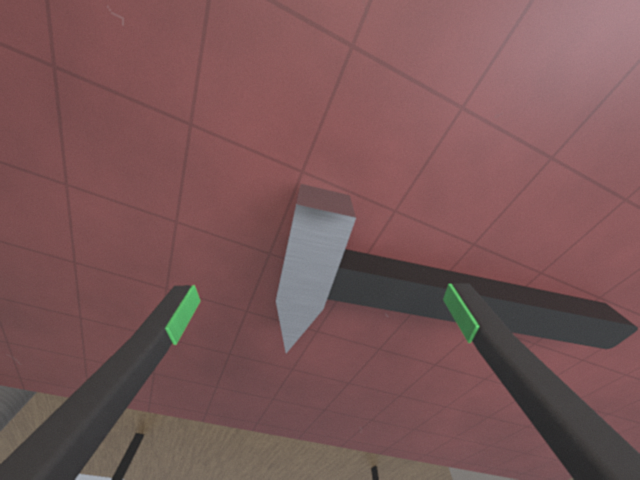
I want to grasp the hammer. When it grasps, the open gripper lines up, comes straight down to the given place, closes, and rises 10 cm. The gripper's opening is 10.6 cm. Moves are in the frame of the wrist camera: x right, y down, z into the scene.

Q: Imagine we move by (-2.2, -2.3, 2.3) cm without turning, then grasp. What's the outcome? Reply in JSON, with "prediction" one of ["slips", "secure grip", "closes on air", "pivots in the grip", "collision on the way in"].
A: {"prediction": "secure grip"}
